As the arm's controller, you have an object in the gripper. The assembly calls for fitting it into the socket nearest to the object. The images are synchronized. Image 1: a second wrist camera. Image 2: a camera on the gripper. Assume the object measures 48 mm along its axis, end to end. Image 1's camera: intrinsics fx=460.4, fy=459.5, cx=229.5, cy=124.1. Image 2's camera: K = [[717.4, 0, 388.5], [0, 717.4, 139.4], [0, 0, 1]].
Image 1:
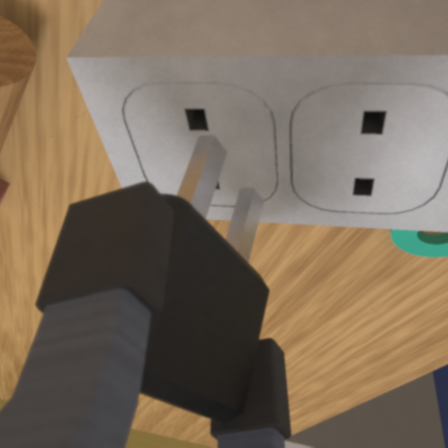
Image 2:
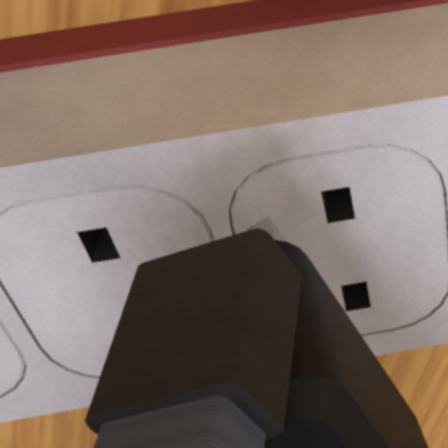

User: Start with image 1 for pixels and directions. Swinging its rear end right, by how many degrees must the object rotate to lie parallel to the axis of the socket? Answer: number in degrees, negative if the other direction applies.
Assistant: 6

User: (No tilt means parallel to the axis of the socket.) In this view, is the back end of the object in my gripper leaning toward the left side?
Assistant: Yes

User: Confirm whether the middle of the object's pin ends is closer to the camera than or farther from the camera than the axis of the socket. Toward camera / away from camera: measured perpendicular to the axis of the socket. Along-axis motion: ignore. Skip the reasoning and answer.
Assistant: Closer

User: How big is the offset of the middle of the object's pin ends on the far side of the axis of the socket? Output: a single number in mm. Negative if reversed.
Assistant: -2

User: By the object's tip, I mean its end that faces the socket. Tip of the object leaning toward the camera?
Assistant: Yes

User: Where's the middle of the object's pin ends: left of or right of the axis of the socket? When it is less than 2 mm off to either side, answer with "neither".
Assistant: Right

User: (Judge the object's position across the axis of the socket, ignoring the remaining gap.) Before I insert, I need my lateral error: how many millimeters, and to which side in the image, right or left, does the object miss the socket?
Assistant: 8 mm, right

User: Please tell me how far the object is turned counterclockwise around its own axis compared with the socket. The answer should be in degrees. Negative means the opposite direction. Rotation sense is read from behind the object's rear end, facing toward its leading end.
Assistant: 17

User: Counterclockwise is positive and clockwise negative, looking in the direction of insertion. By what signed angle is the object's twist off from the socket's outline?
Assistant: +17°
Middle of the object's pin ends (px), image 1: (234, 169)
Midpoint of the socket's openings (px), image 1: (203, 152)
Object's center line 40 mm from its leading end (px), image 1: (178, 352)
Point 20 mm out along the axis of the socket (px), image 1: (187, 221)
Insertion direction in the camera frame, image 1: [0.13, -0.70, 0.70]
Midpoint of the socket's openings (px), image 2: (347, 253)
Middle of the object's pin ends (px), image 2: (300, 282)
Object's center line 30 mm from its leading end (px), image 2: (337, 416)
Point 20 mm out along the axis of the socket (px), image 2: (359, 348)
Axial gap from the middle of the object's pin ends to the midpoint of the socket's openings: 5 mm
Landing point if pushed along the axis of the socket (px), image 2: (299, 261)
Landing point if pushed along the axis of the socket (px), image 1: (237, 153)

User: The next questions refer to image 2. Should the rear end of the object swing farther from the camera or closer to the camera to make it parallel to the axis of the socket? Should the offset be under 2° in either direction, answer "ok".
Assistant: Farther
